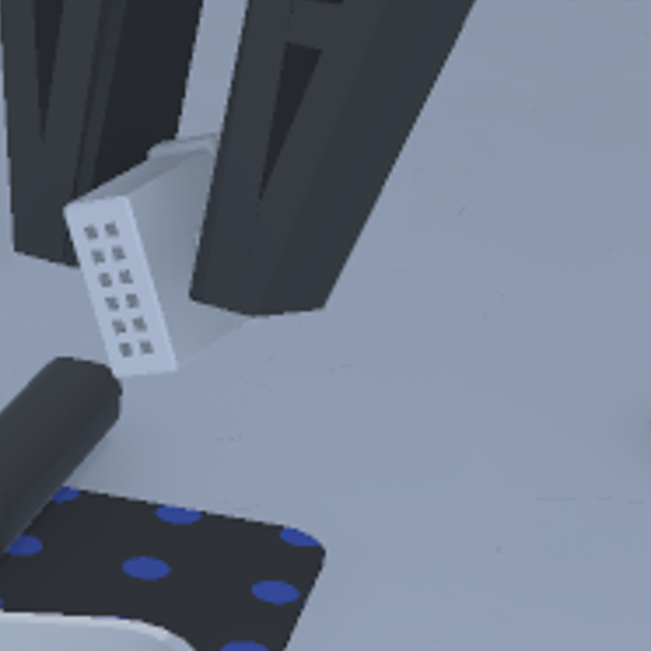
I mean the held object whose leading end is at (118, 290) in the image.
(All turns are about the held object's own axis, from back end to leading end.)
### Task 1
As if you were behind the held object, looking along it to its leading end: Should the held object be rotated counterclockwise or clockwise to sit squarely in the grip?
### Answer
Counterclockwise
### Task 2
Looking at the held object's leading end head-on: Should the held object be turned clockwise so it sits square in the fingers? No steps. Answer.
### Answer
Yes
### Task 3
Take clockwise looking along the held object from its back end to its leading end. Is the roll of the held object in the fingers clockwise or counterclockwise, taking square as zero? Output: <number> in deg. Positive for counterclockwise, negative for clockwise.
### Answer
-22
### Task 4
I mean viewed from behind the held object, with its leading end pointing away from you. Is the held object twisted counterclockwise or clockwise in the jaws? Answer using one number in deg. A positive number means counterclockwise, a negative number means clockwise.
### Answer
-22
